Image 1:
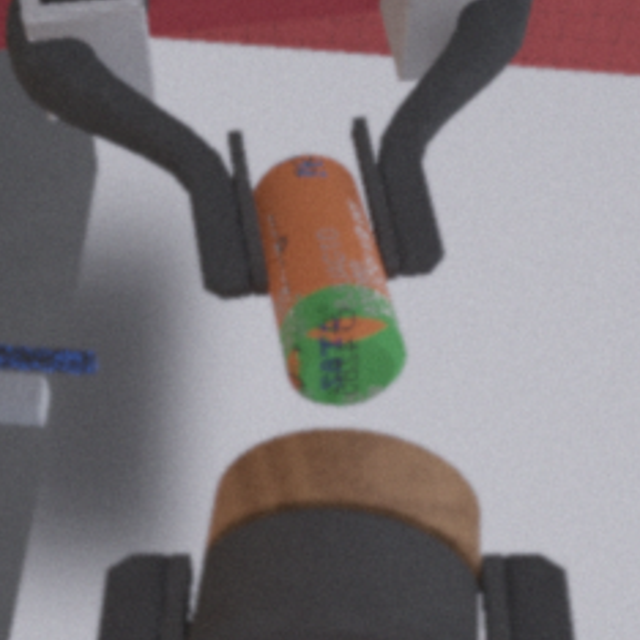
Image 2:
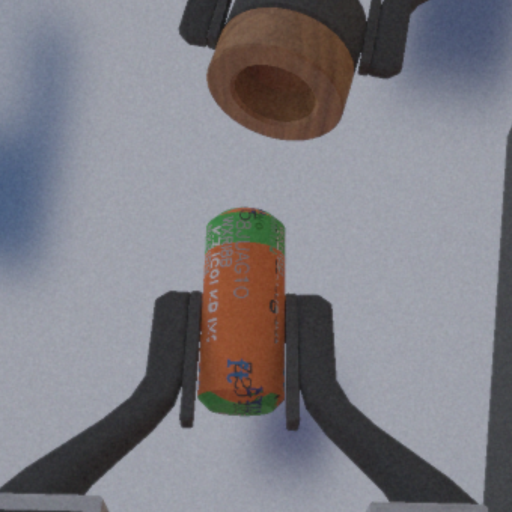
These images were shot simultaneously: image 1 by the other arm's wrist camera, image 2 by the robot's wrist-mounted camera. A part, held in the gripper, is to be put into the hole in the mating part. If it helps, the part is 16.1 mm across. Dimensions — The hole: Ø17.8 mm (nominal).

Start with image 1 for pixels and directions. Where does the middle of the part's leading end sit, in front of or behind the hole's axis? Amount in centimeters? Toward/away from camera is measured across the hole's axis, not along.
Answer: 0.6 cm behind
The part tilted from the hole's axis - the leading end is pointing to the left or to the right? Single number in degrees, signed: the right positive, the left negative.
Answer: 15
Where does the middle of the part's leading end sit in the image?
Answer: (349, 374)
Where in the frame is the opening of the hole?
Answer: (347, 512)
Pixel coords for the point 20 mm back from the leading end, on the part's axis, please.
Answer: (323, 273)
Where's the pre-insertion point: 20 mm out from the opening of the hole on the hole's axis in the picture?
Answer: (361, 383)
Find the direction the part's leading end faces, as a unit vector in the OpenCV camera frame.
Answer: [0.18, 0.78, -0.60]
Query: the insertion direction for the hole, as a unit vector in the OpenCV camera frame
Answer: [-0.08, 0.80, -0.60]
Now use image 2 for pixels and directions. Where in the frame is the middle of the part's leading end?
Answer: (246, 221)
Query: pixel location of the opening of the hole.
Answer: (273, 97)
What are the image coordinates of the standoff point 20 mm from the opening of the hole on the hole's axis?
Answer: (246, 175)
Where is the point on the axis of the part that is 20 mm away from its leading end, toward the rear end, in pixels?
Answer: (243, 313)
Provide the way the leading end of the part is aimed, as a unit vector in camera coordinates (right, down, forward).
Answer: [0.02, -0.93, 0.38]
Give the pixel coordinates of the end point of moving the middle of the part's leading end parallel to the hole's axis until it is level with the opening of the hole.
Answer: (281, 116)
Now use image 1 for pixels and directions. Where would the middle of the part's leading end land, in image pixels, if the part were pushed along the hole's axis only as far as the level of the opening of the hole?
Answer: (330, 541)
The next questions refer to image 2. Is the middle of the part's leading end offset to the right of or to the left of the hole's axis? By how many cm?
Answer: 0.3 cm right
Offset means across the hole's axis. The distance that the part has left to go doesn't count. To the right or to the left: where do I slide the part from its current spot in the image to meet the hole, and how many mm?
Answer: To the left, 3 mm
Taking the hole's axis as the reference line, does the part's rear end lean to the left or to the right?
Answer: Right
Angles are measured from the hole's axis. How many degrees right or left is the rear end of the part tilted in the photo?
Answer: 15° right.
